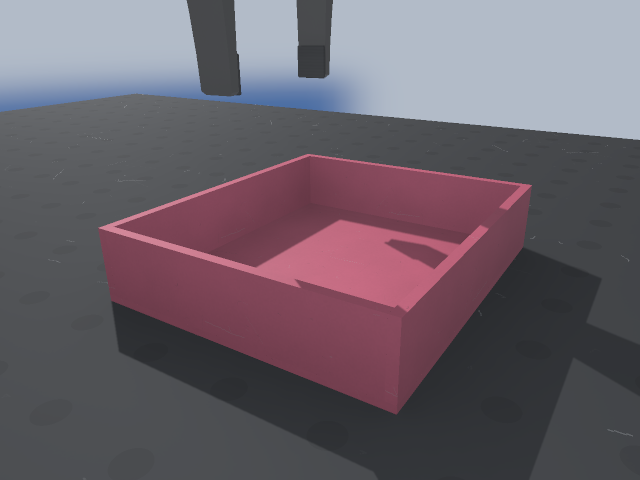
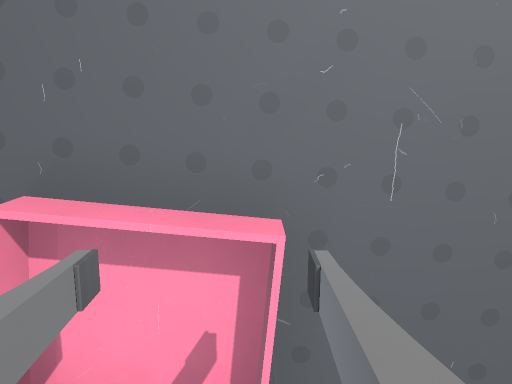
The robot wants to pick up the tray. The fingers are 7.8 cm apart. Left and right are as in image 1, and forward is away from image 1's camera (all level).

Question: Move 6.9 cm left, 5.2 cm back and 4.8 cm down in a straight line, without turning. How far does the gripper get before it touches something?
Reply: All the way
